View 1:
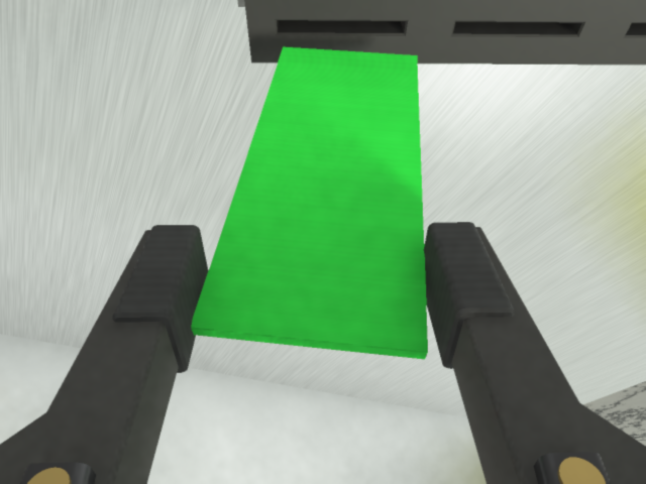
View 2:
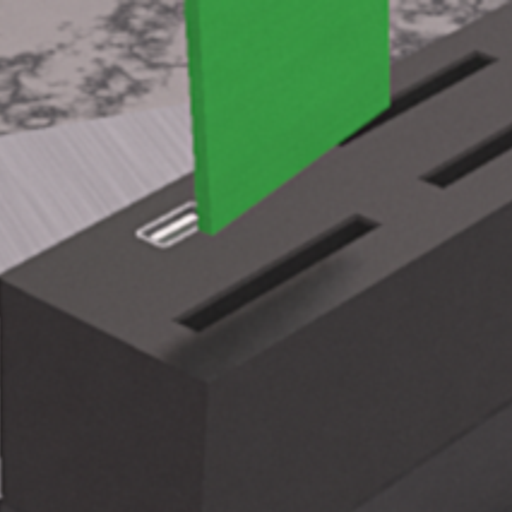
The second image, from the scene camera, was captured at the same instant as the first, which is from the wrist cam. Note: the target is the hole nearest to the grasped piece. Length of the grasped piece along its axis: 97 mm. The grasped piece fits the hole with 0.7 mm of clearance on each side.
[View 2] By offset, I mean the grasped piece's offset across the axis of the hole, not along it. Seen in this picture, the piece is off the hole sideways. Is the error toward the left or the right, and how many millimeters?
Toward the right, 1.3 mm

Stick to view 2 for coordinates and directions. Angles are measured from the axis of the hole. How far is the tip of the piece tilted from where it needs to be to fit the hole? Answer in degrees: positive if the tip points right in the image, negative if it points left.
+4.7°

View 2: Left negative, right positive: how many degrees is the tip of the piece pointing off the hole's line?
4.7°

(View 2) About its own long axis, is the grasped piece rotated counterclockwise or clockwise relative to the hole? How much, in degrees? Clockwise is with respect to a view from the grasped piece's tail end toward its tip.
counterclockwise, 0.5°

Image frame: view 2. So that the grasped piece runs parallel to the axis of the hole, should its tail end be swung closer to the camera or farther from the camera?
farther

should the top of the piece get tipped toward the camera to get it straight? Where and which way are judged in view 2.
no

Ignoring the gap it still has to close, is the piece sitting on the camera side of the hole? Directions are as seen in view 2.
No

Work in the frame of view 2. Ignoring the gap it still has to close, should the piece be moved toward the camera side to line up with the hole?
Yes
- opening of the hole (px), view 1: (341, 27)
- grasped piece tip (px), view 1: (349, 55)
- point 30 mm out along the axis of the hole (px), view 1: (345, 78)
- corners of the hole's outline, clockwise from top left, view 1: (276, 21), (405, 22), (404, 34), (277, 33)
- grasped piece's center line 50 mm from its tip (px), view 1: (333, 163)
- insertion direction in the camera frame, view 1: [-0.02, -0.77, 0.63]
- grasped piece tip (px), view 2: (295, 167)
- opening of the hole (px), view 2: (279, 271)
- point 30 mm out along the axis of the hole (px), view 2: (292, 90)
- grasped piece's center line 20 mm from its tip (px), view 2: (292, 48)
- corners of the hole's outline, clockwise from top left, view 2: (176, 319), (356, 215), (377, 224), (197, 330)
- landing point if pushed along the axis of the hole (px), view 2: (288, 266)
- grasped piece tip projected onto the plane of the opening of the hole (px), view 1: (346, 28)

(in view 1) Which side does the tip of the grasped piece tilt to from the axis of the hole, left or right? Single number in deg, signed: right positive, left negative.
7.2

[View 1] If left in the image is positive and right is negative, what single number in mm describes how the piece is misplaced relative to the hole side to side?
-1.8 mm
